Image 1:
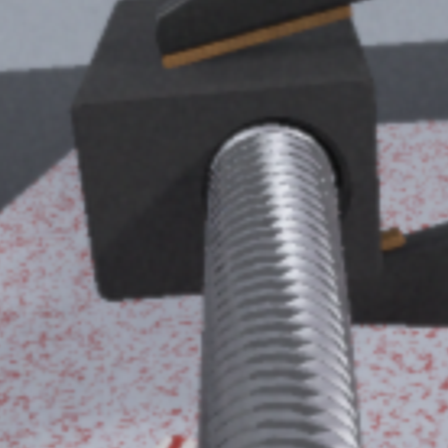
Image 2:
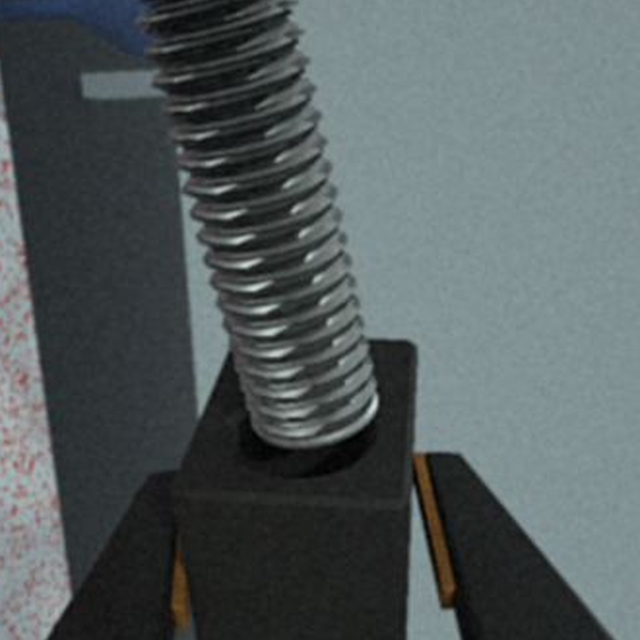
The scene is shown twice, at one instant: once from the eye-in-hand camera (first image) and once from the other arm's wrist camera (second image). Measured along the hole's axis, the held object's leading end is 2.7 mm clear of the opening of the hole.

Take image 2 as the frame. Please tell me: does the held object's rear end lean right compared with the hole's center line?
no
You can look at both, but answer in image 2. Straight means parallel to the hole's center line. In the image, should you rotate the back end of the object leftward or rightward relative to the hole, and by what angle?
Rightward, 10.0°
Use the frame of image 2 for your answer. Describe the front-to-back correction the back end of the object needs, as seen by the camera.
Leaning toward the camera
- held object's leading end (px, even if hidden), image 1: [271, 180]
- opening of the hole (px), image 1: [276, 191]
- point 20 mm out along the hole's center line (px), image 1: [279, 232]
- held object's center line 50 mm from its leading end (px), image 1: [277, 362]
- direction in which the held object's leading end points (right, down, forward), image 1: [-0.01, -0.62, 0.78]
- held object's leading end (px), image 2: [316, 414]
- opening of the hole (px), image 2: [299, 431]
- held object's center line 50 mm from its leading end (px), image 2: [230, 72]
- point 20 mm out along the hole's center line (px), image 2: [293, 314]
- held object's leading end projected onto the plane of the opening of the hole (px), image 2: [317, 428]
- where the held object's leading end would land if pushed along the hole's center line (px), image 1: [270, 175]
